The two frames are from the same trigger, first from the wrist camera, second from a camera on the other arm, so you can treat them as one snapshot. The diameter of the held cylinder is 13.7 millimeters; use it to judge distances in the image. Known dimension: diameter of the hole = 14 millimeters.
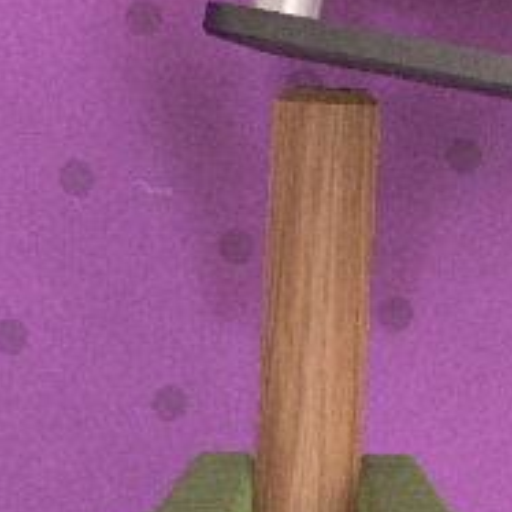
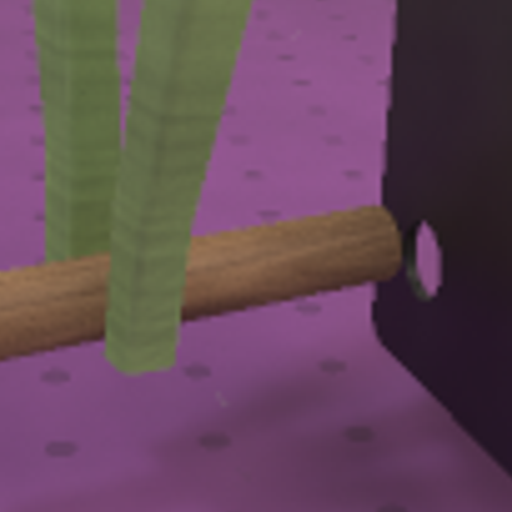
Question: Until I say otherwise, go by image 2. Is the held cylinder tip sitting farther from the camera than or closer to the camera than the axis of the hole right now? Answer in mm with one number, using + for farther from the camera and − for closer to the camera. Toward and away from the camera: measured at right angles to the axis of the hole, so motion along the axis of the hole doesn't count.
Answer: 6.7
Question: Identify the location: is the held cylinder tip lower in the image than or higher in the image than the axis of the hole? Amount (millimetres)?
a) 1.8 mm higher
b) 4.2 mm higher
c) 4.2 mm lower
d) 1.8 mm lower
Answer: b
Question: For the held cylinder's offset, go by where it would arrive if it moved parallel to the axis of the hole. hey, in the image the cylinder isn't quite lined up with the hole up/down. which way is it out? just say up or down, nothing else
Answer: up
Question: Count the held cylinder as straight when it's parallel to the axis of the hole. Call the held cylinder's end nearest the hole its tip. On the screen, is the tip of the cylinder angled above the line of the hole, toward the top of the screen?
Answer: Yes
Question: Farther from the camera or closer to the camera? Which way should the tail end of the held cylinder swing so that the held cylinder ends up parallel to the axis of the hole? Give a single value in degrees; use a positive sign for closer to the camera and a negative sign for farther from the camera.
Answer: -6
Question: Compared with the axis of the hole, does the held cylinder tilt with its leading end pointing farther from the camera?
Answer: yes
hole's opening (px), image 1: (392, 76)
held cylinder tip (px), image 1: (327, 88)
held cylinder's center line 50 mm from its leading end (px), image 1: (306, 474)
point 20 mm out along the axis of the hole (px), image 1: (362, 230)
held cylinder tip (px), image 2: (387, 240)
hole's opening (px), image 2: (421, 260)
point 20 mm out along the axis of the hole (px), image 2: (317, 273)
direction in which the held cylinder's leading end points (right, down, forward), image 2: [0.83, -0.22, 0.51]
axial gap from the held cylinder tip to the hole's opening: 3.0 mm
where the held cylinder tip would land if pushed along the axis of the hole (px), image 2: (402, 239)
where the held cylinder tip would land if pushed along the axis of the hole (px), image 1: (332, 64)
